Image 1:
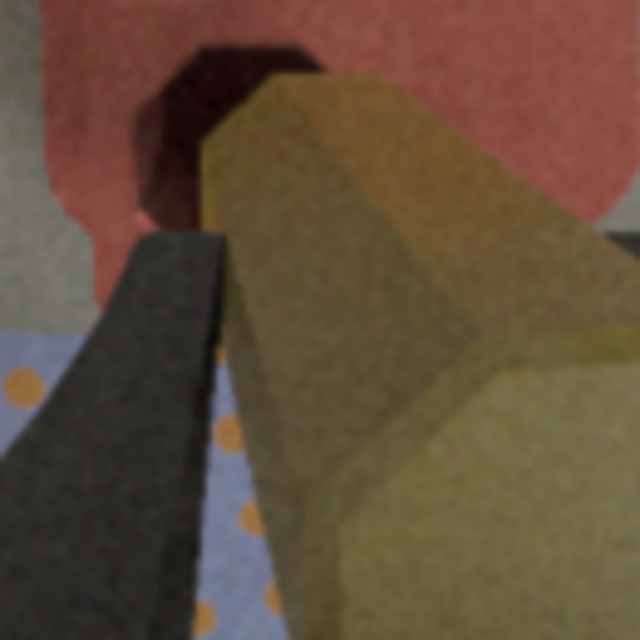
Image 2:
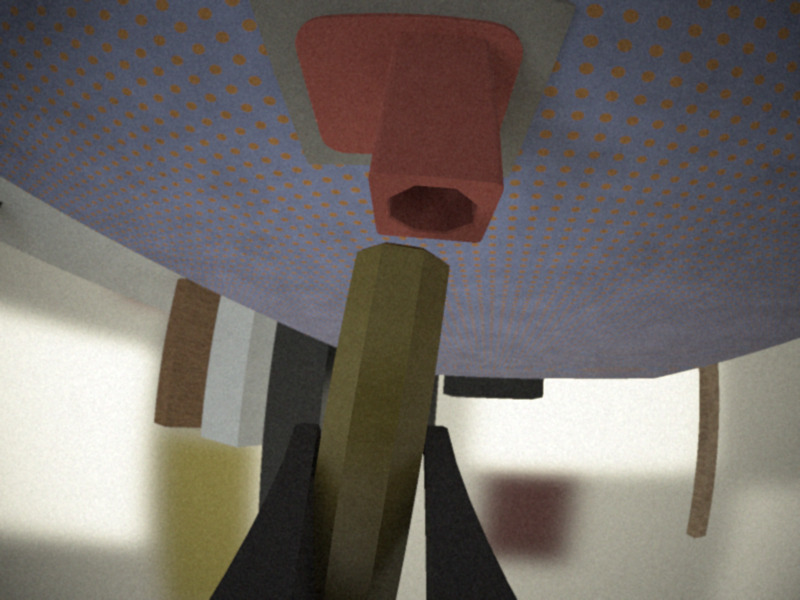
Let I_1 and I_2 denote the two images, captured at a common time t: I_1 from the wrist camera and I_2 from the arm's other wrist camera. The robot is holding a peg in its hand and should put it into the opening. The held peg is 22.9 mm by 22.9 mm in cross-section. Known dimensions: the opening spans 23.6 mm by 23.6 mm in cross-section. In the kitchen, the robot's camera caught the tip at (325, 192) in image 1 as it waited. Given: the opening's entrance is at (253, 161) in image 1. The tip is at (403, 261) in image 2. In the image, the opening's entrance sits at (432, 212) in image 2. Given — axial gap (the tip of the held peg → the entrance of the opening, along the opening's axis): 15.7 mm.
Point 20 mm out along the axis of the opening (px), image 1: (252, 196)
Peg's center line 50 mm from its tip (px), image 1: (412, 324)
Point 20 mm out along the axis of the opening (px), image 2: (428, 280)
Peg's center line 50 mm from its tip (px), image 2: (369, 461)
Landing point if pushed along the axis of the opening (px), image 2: (408, 209)
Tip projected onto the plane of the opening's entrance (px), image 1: (319, 166)

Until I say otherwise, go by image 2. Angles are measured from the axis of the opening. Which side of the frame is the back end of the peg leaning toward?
Left

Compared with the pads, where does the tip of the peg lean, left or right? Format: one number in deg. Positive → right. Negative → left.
9.1

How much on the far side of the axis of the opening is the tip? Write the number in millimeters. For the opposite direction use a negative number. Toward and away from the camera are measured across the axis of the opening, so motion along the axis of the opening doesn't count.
-1
